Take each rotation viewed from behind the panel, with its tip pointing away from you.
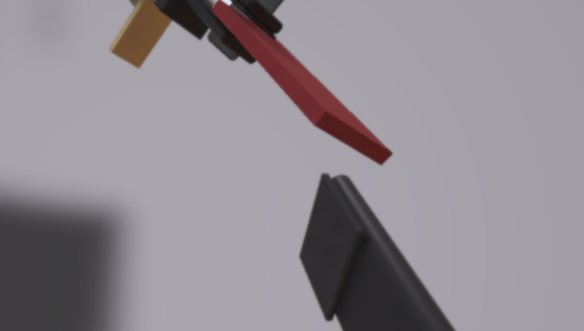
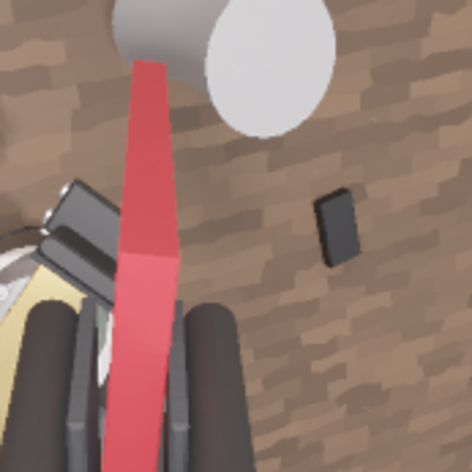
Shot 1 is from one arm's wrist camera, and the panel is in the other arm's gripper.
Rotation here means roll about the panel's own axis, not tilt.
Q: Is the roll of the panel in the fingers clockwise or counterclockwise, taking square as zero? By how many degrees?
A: 4° clockwise

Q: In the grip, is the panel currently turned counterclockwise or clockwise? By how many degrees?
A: 4° clockwise
